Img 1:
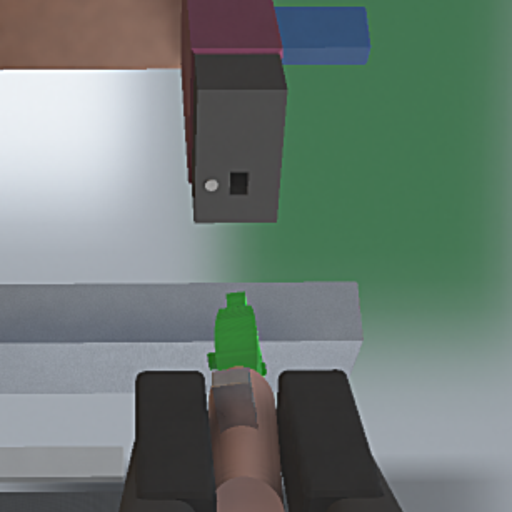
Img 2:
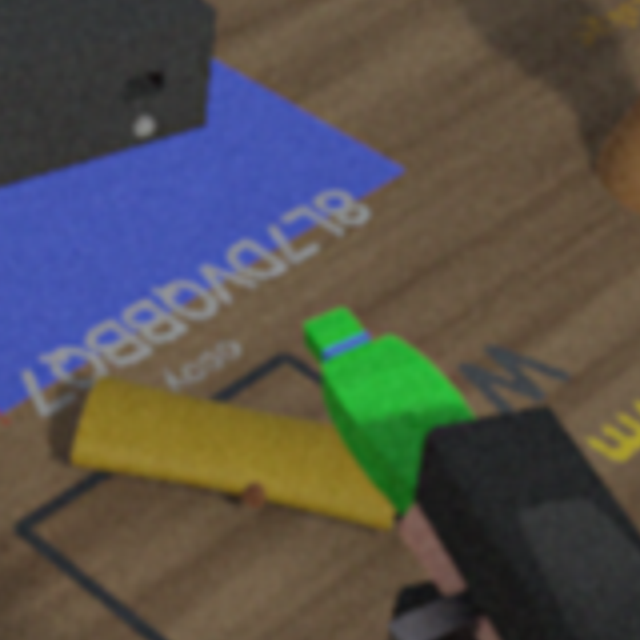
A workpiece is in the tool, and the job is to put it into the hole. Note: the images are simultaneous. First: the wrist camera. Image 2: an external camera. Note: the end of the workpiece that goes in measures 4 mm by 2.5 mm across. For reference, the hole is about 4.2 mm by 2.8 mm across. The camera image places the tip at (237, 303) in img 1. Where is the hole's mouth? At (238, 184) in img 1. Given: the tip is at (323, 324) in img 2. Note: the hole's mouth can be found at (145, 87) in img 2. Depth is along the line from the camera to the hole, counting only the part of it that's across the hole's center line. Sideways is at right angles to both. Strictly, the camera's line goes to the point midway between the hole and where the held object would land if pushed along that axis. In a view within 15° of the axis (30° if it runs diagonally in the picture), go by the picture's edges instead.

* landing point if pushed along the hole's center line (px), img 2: (119, 117)
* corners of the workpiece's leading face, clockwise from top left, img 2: (302, 323), (343, 306), (343, 326), (303, 343)
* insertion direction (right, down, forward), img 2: [-0.48, -0.51, 0.72]
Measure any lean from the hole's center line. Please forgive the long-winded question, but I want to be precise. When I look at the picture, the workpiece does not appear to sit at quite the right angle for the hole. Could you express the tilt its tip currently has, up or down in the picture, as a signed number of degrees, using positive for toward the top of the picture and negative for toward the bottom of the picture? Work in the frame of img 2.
+5°
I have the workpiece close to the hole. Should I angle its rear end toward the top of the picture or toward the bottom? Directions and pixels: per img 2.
Top
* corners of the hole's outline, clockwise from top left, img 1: (230, 172), (248, 172), (246, 195), (229, 195)
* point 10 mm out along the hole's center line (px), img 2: (200, 141)
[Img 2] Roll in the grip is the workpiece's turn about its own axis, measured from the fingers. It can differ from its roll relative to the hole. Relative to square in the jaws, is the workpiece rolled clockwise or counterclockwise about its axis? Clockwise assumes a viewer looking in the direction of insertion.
counterclockwise
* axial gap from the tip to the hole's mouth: 34.3 mm
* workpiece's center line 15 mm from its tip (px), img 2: (418, 443)
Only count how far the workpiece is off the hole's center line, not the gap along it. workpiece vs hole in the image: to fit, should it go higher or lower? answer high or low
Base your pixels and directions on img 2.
high
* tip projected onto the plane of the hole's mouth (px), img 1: (222, 169)
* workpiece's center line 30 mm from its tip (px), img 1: (244, 450)
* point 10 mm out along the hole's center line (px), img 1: (243, 219)
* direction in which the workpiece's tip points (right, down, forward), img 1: [0.03, -0.57, 0.82]
